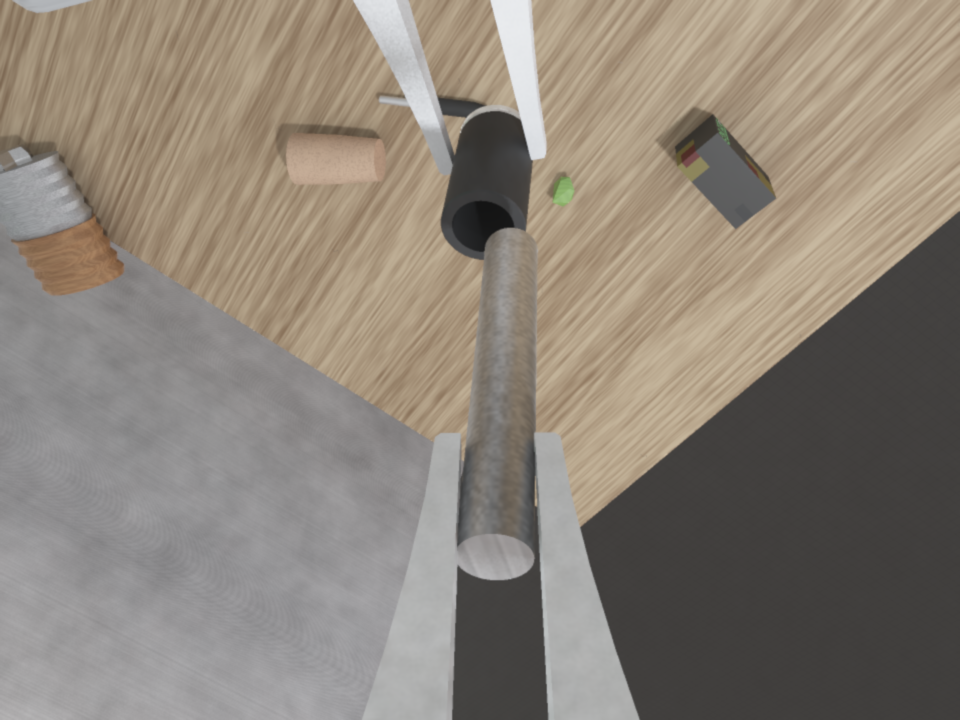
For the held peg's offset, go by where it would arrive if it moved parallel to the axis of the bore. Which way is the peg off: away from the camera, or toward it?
toward

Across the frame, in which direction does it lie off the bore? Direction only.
right

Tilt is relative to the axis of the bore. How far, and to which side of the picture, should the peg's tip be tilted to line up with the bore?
2° to the right

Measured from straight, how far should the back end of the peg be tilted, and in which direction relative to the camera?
5°, away from the camera
